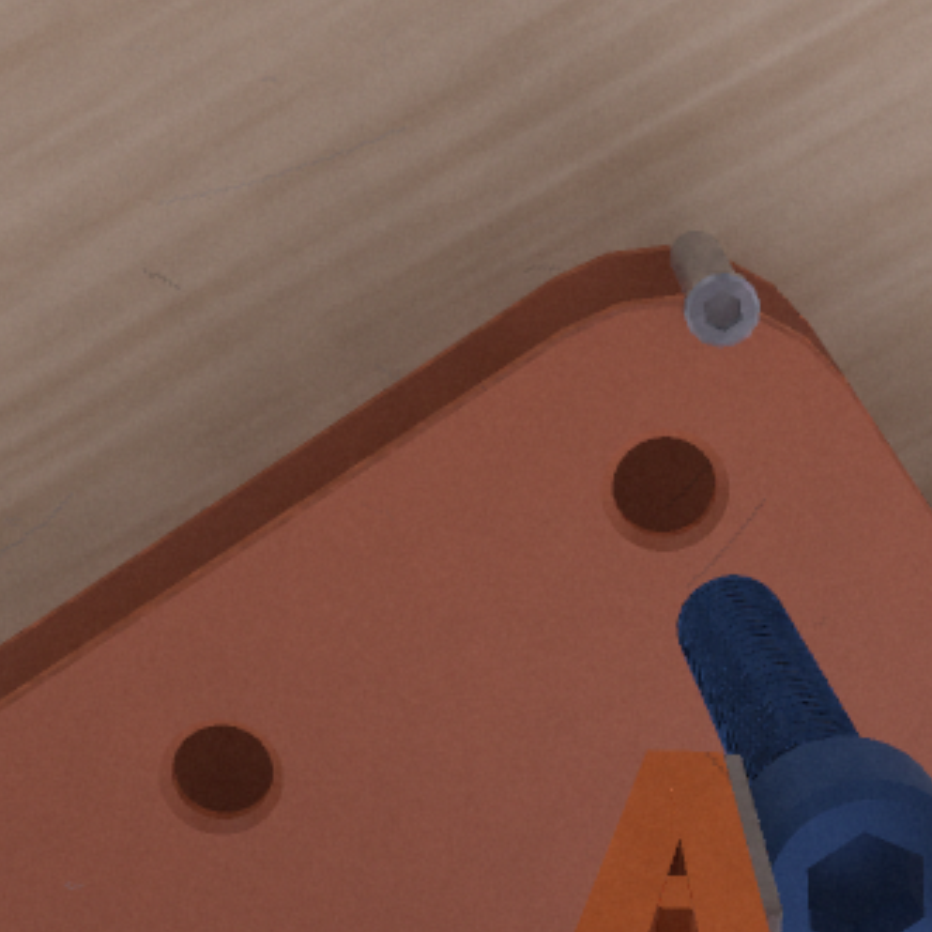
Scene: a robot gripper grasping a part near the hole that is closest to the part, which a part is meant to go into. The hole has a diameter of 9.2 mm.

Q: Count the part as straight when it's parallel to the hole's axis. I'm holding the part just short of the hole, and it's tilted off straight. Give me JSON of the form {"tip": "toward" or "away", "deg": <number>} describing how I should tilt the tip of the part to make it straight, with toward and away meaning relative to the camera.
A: {"tip": "away", "deg": 2}

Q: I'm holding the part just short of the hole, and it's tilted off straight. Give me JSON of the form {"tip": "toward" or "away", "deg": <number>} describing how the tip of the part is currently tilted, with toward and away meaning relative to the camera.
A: {"tip": "toward", "deg": 2}

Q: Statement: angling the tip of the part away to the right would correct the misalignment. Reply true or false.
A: true

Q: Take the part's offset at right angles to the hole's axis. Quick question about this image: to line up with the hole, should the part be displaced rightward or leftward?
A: It should be displaced leftward.

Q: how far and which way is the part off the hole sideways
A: 2.0 mm right
